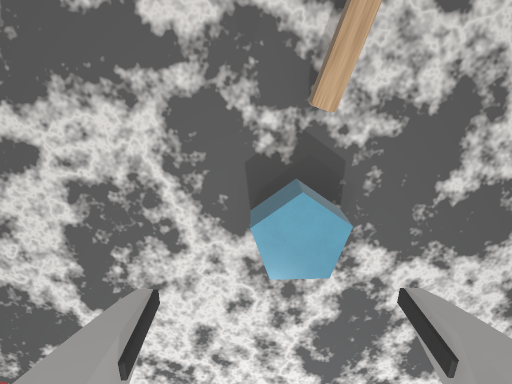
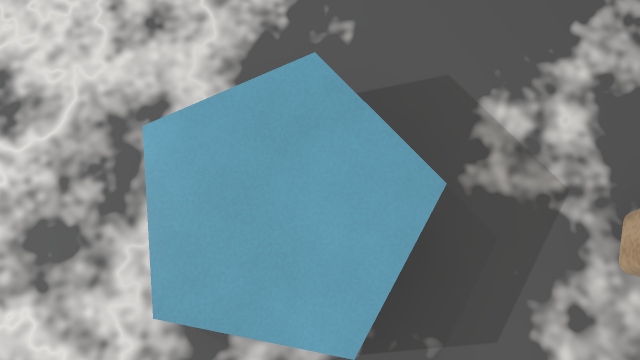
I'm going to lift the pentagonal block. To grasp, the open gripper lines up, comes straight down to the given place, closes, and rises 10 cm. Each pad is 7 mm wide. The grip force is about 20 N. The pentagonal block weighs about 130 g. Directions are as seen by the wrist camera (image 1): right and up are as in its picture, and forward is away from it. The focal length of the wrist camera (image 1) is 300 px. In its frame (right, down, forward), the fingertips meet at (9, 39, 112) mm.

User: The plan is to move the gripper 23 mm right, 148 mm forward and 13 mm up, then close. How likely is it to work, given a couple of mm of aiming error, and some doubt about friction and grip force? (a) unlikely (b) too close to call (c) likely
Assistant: c

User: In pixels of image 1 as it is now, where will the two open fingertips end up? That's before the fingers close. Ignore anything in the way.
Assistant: (240, 222) and (343, 221)
